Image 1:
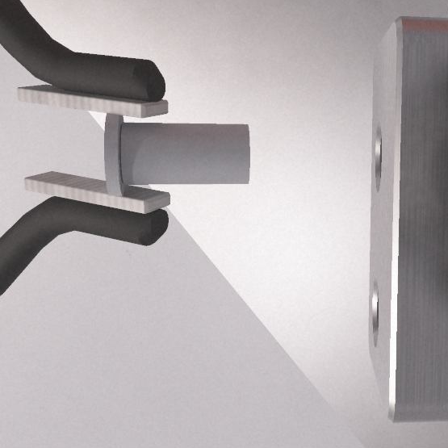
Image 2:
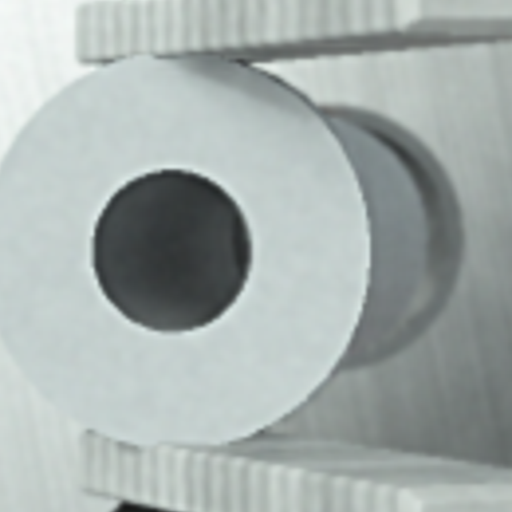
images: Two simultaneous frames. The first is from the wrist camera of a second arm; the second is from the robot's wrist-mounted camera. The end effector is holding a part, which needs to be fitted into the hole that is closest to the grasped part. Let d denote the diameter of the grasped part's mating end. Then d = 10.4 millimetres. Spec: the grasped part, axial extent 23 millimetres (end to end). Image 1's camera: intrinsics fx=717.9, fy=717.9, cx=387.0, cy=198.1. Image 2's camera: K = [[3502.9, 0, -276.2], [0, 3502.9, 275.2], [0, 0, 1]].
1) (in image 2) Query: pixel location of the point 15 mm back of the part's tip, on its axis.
(220, 246)
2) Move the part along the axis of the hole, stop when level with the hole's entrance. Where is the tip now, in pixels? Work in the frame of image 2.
(323, 241)
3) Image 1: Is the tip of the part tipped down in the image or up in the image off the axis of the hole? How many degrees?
1° up
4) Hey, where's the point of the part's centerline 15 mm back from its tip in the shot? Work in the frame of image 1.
(157, 153)
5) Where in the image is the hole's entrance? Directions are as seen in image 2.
(326, 238)
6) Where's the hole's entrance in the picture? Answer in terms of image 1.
(378, 157)
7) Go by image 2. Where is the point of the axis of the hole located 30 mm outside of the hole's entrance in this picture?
(298, 235)
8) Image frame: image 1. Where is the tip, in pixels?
(248, 154)
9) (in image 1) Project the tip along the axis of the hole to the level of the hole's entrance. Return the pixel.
(378, 156)
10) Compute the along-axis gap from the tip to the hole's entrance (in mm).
22.8
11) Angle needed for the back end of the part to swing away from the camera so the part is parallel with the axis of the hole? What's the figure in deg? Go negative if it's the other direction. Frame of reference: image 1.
+9
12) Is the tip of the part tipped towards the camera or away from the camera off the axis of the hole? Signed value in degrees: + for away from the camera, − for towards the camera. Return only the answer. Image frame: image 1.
+9
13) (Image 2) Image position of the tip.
(301, 239)
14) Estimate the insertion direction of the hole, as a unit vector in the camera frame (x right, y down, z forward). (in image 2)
[0.21, -0.01, 0.98]
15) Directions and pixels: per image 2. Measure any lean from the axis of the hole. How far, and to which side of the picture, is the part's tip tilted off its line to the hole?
9° to the right
